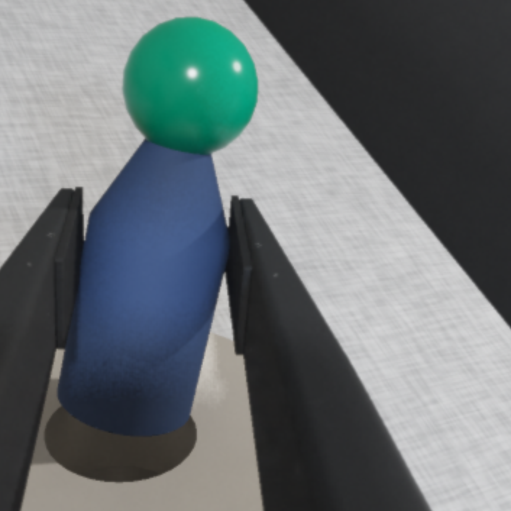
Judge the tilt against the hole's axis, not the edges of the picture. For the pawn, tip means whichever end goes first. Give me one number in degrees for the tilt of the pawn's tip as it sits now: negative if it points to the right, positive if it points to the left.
+9°
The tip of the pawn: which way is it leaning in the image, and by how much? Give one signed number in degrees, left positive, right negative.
9°
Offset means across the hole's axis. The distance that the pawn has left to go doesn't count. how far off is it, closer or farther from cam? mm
farther, 5.1 mm
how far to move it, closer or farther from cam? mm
closer, 5.1 mm
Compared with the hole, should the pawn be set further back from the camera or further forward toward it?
Further forward
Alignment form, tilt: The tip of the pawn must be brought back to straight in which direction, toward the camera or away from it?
The tip must be brought back 8° away from the camera.
